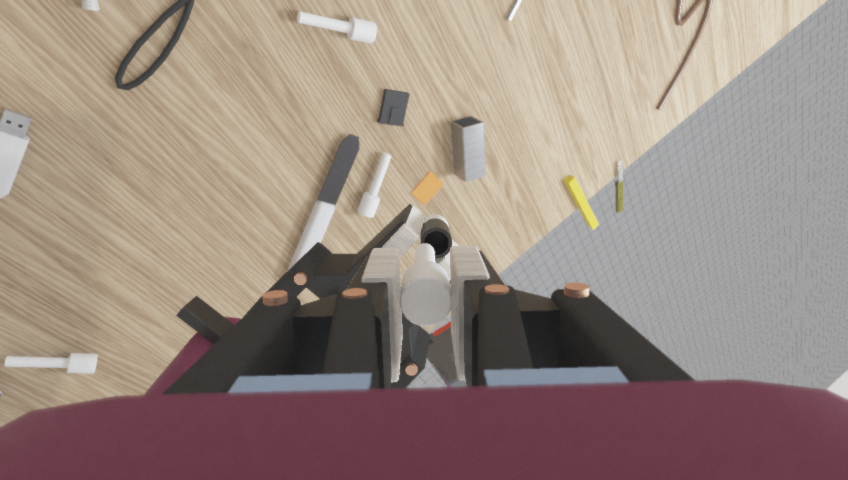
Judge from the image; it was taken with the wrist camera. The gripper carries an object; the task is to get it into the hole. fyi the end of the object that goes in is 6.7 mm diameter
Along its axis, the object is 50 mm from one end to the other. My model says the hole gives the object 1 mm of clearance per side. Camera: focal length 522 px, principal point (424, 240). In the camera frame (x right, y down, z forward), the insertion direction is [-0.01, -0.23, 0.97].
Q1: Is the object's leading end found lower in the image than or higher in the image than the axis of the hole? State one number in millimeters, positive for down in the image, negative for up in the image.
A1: 3
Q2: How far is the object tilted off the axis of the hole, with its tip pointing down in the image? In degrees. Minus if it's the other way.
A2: 0
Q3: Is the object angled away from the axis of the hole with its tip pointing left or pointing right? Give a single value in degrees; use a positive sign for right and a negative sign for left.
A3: 0
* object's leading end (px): (424, 252)
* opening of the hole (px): (436, 243)
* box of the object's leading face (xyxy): [415, 243, 434, 261]
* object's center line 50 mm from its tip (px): (426, 301)
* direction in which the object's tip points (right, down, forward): [-0.01, -0.23, 0.97]
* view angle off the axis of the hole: 14°
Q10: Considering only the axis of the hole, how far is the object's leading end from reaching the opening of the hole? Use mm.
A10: Hard to tell when looking along the axis: about 0 to 19 mm. A side view would help.
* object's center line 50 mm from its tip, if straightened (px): (426, 302)
